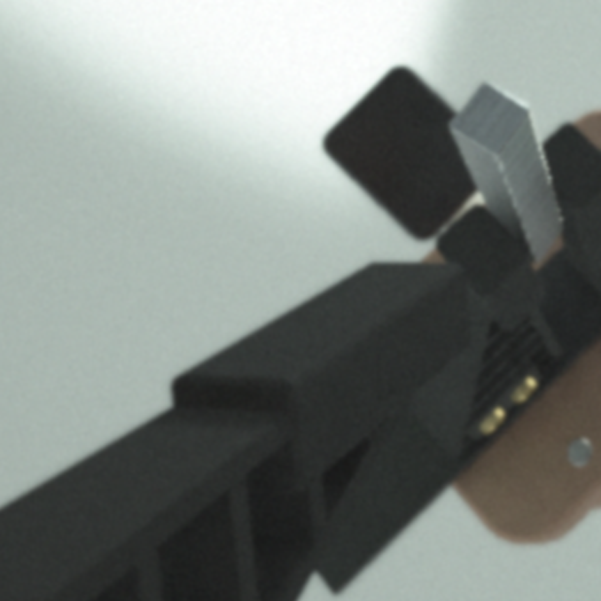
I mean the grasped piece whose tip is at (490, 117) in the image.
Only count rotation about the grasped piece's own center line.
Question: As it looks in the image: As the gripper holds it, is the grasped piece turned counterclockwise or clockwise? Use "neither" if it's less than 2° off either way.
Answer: counterclockwise
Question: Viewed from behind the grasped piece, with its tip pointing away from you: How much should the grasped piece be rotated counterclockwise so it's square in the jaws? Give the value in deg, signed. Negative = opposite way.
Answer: 13
